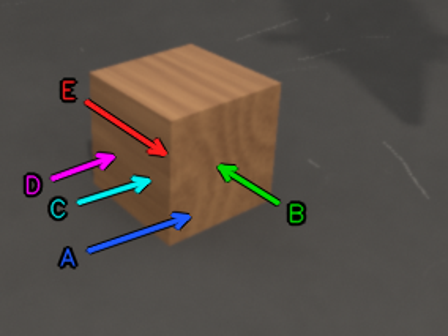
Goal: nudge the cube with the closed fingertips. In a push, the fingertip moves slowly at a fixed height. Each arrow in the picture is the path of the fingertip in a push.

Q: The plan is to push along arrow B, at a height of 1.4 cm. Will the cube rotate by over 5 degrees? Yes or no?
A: Yes

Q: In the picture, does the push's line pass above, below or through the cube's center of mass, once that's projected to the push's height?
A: Above it

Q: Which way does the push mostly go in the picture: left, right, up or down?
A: left

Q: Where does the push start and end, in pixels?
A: From (277, 202) to (220, 167)
